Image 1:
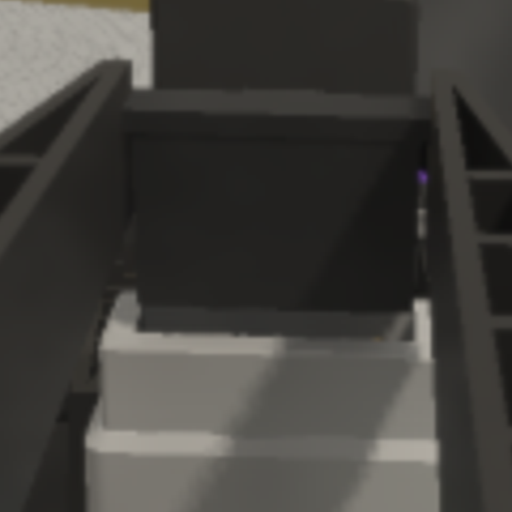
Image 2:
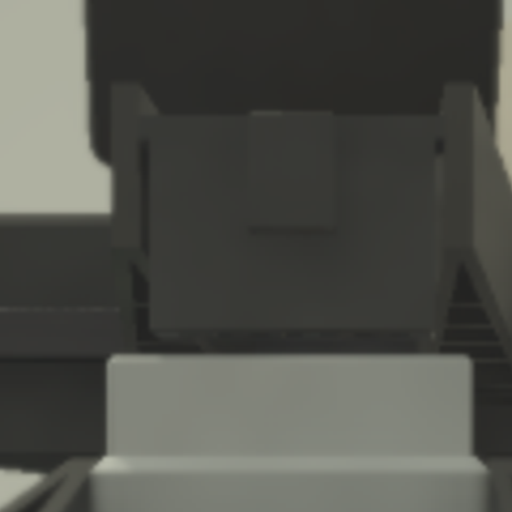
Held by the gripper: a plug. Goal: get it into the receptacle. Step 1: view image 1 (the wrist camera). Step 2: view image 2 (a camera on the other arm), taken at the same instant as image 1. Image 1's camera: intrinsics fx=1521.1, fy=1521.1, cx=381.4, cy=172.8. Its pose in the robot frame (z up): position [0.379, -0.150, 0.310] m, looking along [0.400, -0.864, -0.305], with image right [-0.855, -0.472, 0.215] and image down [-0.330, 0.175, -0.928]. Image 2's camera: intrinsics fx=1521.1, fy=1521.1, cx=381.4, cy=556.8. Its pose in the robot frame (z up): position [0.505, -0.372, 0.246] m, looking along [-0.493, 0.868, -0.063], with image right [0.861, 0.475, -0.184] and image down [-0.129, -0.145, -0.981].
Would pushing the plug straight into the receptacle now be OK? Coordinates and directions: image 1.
Yes. It's lined up and straight, so slide it straight in.
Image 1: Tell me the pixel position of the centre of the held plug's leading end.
(277, 298)
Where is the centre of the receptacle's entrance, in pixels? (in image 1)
(277, 321)
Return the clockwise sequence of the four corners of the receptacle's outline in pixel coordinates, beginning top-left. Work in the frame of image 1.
(143, 302), (415, 310), (416, 341), (133, 333)
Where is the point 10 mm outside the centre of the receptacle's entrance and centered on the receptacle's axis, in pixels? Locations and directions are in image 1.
(278, 217)
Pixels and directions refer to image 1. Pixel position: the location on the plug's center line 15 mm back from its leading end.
(278, 137)
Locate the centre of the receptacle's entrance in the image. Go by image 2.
(294, 363)
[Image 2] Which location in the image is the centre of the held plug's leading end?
(294, 336)
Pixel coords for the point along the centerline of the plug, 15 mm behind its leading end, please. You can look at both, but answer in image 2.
(294, 160)
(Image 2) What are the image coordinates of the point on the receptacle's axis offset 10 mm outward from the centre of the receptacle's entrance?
(294, 245)
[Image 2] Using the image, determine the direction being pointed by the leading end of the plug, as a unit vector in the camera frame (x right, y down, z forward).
[0.00, 1.00, 0.03]
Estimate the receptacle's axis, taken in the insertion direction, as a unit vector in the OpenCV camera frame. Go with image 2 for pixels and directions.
[0.00, 1.00, 0.03]
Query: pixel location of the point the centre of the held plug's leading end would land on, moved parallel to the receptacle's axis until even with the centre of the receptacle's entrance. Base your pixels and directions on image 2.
(294, 363)
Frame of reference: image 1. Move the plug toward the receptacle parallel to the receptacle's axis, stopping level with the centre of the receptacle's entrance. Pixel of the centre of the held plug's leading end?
(277, 321)
